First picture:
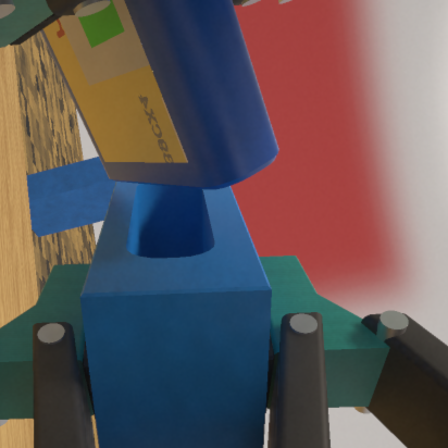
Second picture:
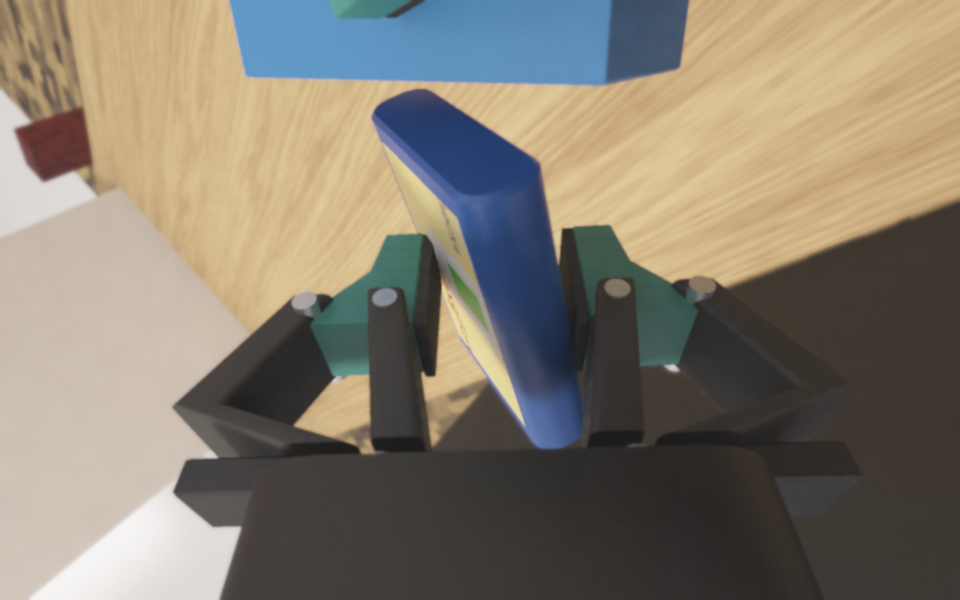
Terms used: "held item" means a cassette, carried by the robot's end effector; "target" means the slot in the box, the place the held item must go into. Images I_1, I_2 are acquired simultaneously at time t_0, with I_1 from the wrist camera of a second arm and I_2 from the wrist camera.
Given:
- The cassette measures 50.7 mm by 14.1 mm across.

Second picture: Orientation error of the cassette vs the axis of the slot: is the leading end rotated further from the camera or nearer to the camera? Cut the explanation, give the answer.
Nearer
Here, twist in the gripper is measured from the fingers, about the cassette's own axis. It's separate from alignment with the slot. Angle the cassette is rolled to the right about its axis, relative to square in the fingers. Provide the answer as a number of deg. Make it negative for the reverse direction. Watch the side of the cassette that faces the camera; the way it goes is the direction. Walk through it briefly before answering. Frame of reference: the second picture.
Across its leading end, its midline runs from (409, 146) to (471, 117)
Square in the fingers, that would run from (406, 139) to (475, 123)
So it's rolled about 27° to the right
=> 27
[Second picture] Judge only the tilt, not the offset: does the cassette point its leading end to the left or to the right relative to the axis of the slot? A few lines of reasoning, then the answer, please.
Leading end at (440, 131)
50 mm back along its center line: (500, 324)
If it were straight, that would be at (455, 370)
The difference has a component of 50.3 px to the right
At about 4.38 px/mm, that's 50.3 / 4.38 = 11.5 mm
Its rear end leans asin(11.5 / 50) = 13° that way, so its leading end points to the left
=> Left
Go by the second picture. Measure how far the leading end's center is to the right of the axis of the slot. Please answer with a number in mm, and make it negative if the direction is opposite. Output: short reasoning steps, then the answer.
Leading end at (440, 131), slot at (428, 73)
Gap along the axis ≈ 9.0 mm
Pushed straight in, it lands at (437, 75)
Its miss has a component of 8.1 px to the right
Scale that way ≈ 5.92 px/mm
Offset = 8.1 / 5.92 = 1.4 mm
=> 1.4
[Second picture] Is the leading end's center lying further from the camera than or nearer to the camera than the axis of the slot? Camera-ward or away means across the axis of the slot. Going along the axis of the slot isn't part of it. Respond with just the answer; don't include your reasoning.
Nearer
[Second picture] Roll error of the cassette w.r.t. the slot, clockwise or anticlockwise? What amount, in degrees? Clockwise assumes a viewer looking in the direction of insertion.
29° anticlockwise
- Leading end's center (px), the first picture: (181, 170)
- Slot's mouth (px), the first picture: (169, 210)
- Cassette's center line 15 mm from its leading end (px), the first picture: (149, 91)
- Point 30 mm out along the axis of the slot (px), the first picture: (162, 46)
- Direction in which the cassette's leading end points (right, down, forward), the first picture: [0.39, 0.81, 0.44]
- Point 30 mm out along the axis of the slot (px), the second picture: (440, 237)
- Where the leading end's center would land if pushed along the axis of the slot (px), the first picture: (183, 216)
